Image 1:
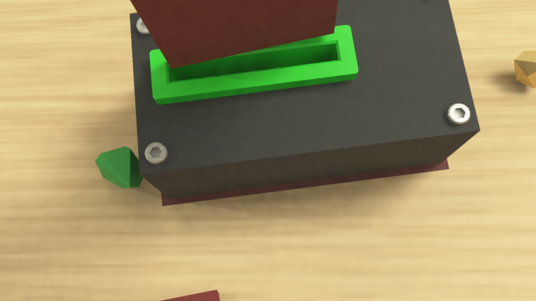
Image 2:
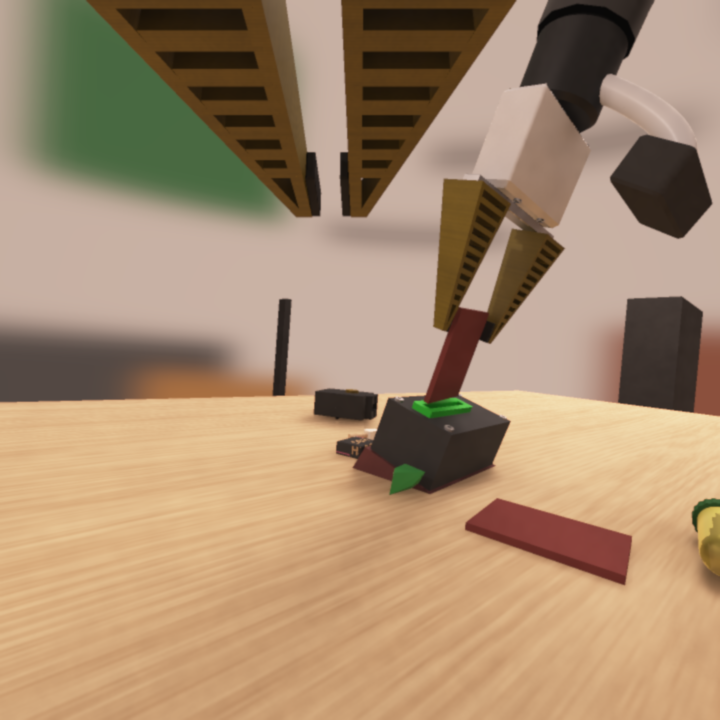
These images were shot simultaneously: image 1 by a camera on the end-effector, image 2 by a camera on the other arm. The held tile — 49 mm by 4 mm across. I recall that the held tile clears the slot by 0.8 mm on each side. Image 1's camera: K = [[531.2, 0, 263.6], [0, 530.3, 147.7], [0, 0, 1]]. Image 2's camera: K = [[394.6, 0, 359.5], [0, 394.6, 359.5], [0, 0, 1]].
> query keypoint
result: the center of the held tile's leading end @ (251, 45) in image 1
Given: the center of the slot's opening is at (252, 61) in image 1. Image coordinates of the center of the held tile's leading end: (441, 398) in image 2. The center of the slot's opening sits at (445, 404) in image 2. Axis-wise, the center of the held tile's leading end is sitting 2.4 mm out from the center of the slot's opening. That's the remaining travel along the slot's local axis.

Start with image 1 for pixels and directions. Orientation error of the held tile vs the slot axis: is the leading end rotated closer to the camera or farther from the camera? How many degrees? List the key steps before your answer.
Leading end at (251, 45)
20 mm back along its center line: (243, 11)
If it were straight, that would be at (246, 10)
The difference has a component of 0.0 px closer to the camera
At about 3.45 px/mm, that's 0.0 / 3.45 = 0.0 mm
Its tail end leans asin(0.0 / 20) = 0° that way
So: 0 deg
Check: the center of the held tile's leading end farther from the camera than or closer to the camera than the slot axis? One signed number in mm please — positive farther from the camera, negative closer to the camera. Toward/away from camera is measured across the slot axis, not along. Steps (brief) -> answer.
Image 1: leading end at (251, 45), slot at (252, 61)
Image 2: leading end at (441, 398), slot at (445, 404)
Let g be the gap along the axis, d the offset away from image 1's camera, and s the offset to the right in image 1
s ≈ 0.2 mm
In image 1 it looks 4.7 mm out along the axis: 0.42 g + 0.91 d = 4.7
In image 2 it looks 2.8 mm out along the axis: 0.97 g + 0.11 d + 0.23 s = 2.8
Solving: g = 2.4 mm, d = 4.1 mm
So: +4.1
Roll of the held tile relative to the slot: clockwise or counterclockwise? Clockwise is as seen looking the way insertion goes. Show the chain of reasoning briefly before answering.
Across its leading end, its midline runs from (170, 63) to (332, 27)
Matched to the slot, that would run from (169, 57) to (333, 33)
So it's rolled about 4° counterclockwise
So: Counterclockwise
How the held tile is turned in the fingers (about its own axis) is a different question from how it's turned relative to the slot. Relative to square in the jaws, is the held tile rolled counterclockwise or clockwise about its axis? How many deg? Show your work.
Across its leading end, its midline runs from (170, 63) to (332, 27)
Square in the fingers, that would run from (169, 48) to (334, 42)
So it's rolled about 11° counterclockwise
So: 11 deg counterclockwise
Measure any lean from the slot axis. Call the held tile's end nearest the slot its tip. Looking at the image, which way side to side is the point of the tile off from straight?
Right
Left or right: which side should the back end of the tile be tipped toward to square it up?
Right
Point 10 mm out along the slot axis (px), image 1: (250, 46)
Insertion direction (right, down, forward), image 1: [0.04, 0.26, 0.96]
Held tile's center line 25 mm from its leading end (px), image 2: (453, 367)
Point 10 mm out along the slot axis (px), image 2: (449, 391)
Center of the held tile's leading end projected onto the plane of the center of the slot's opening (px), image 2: (440, 401)
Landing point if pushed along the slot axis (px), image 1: (251, 49)
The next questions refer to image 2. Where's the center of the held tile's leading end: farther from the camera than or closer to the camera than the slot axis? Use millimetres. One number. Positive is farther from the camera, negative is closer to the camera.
+1.9
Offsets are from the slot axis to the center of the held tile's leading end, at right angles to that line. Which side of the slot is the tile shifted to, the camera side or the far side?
The far side, 1.9 mm.
